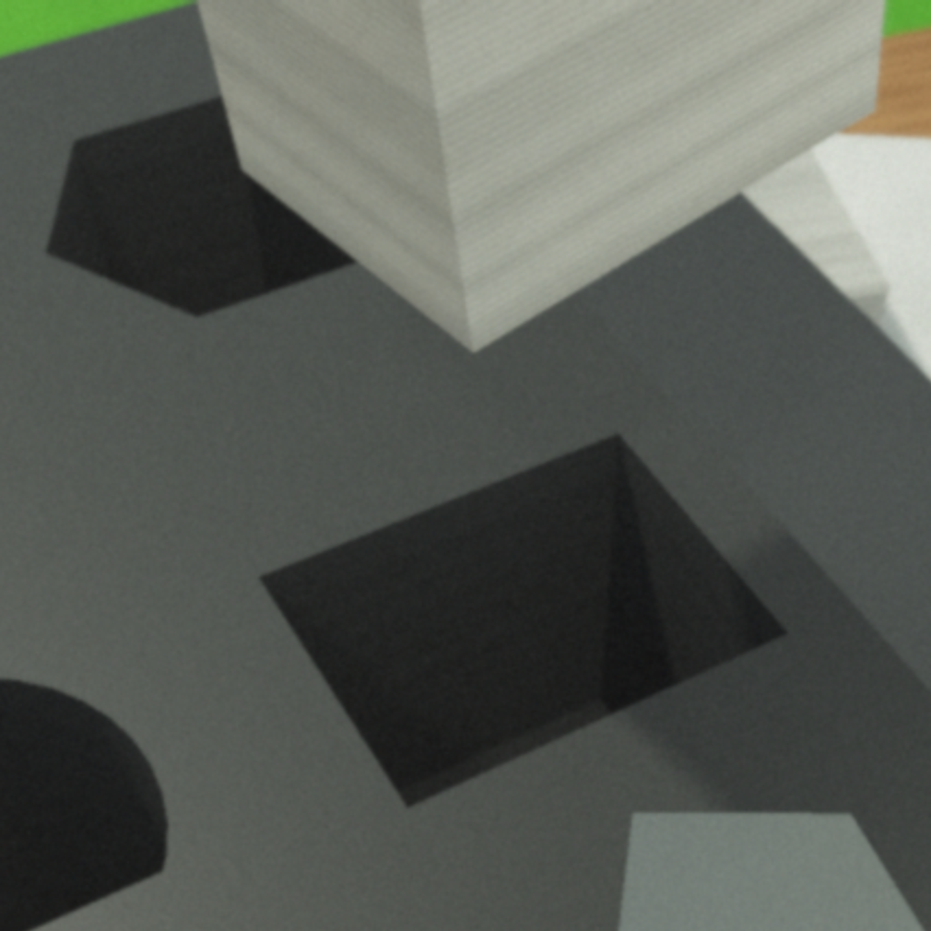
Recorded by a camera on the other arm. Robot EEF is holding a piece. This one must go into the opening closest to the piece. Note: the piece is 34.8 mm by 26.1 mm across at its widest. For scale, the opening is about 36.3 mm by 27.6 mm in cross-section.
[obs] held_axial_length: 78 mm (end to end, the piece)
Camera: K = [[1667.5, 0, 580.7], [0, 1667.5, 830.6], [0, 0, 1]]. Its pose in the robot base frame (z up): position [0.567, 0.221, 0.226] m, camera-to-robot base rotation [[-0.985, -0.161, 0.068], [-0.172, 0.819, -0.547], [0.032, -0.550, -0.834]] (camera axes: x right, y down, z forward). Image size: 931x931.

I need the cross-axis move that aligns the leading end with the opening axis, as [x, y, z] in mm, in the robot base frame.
[0.8, 8.2, 0.0]
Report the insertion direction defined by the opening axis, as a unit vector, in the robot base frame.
[0.00, 0.00, -1.00]
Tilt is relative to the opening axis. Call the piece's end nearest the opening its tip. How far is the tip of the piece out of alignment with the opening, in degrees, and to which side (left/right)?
6 degrees, right
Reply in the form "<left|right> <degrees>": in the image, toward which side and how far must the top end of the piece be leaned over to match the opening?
right 6
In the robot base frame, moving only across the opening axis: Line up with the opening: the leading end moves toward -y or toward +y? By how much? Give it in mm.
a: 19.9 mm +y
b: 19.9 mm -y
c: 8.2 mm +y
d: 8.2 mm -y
c
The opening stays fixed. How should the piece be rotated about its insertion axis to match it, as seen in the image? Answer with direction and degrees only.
clockwise 9 degrees
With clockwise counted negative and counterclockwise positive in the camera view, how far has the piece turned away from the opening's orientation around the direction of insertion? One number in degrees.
+9°
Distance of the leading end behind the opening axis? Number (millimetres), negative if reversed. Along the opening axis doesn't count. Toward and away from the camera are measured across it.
7.9
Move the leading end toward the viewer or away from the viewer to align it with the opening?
toward
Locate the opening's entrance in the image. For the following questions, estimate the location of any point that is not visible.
(521, 605)
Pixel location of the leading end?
(557, 149)
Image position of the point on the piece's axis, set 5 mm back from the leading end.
(551, 82)
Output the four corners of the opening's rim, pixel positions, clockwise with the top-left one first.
(258, 577), (618, 433), (788, 633), (407, 808)
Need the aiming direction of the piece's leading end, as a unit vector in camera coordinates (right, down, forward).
[0.07, 0.55, 0.83]
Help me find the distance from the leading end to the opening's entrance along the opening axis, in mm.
38.2 mm
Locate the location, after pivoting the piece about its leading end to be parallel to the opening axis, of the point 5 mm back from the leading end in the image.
(559, 82)
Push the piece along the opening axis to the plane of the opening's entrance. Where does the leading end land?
(548, 536)
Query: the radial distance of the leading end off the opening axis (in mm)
8.3 mm
